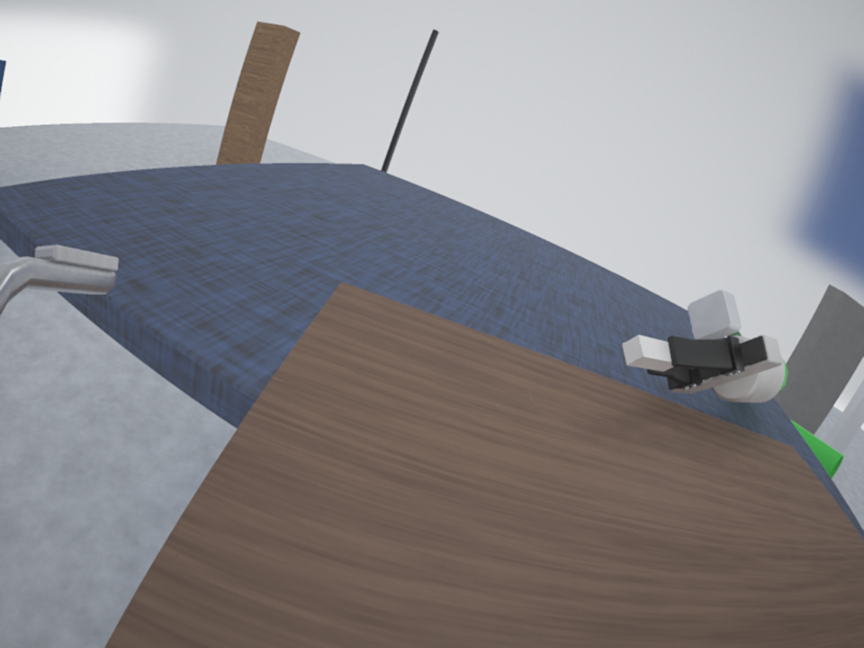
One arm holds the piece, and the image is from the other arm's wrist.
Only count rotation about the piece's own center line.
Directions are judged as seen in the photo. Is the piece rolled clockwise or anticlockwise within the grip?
anticlockwise
